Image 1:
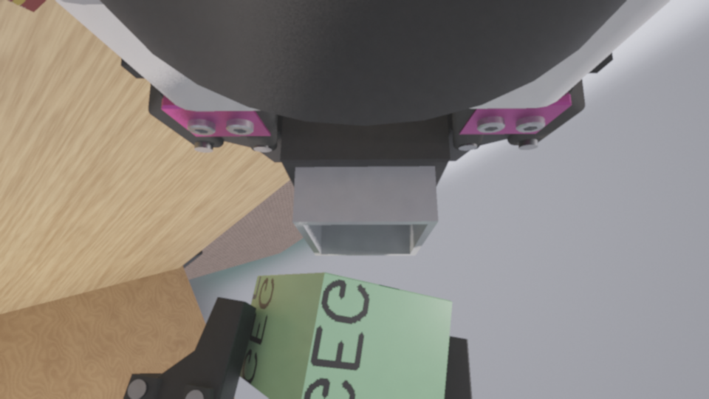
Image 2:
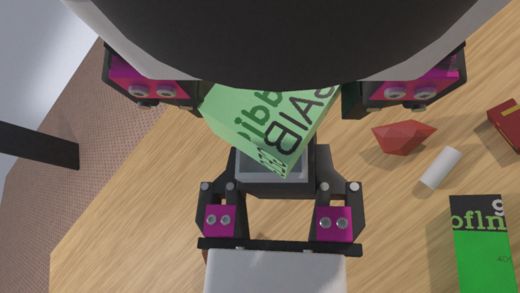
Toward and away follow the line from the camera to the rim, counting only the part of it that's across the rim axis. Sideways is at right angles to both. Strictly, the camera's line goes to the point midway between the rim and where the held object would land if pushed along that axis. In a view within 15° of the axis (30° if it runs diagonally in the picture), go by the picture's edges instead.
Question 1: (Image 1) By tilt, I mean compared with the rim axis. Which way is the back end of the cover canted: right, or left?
It's canted left.

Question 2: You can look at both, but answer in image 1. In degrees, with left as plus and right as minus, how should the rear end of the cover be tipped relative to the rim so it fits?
-9.2°

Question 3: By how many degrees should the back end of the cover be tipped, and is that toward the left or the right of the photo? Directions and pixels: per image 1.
9.2°, toward the right.

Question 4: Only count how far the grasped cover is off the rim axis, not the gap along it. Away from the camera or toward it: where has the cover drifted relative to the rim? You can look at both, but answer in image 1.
Away from it

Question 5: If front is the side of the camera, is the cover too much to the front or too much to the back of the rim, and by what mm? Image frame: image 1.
Too much to the back, 6 mm.

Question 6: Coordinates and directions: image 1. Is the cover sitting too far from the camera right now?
Yes

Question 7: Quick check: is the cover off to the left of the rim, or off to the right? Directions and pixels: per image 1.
It's off to the left.

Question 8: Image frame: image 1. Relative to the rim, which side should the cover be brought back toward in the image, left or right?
Right
